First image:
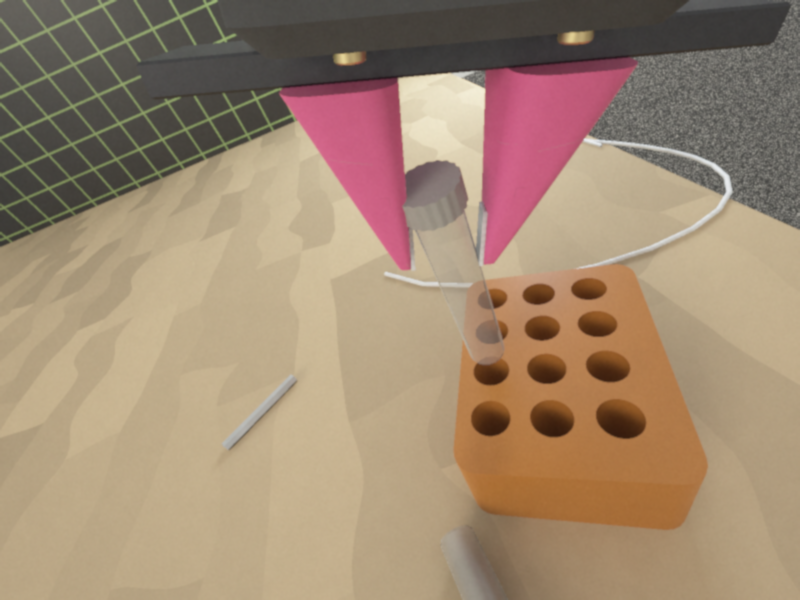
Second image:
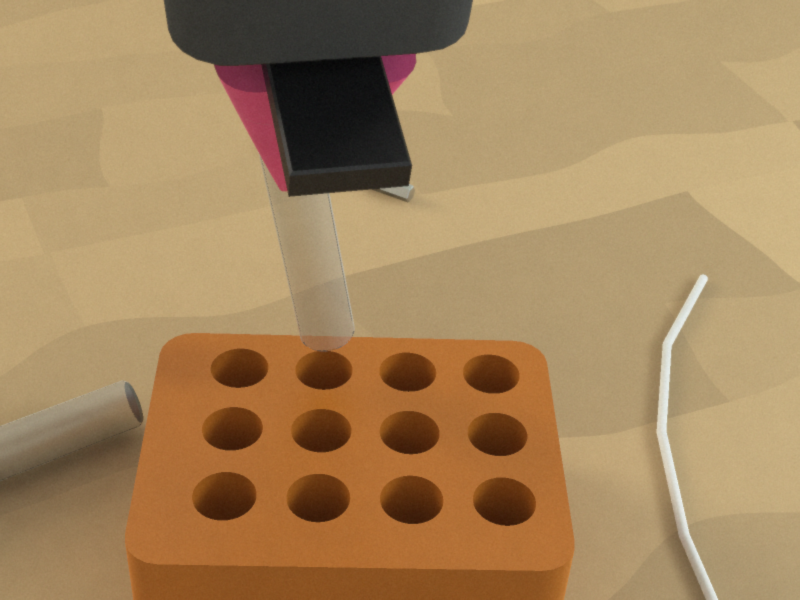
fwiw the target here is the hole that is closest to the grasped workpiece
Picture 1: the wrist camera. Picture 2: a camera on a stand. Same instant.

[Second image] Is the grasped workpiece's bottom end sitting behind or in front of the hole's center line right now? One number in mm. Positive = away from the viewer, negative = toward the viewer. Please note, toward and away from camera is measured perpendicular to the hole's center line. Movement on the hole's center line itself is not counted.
-0.4

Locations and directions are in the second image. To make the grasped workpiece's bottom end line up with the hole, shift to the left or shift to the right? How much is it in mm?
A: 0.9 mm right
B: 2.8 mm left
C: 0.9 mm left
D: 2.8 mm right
C

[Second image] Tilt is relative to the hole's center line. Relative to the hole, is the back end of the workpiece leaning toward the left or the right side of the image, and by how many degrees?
Toward the left side, 10 degrees

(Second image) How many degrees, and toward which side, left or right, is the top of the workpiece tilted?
10 degrees, left
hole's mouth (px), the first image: (491, 370)
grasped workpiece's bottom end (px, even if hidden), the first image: (486, 350)
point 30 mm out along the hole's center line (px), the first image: (477, 319)
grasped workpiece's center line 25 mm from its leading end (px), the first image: (473, 313)
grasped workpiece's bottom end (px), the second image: (327, 334)
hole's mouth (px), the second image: (323, 369)
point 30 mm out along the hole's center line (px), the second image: (325, 275)
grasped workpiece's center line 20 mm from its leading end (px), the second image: (314, 270)
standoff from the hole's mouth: 12.0 mm
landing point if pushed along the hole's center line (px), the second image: (327, 370)
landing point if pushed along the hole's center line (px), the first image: (492, 368)

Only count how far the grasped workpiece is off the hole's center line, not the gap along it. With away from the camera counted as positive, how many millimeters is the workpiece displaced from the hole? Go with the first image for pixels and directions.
0.8 mm
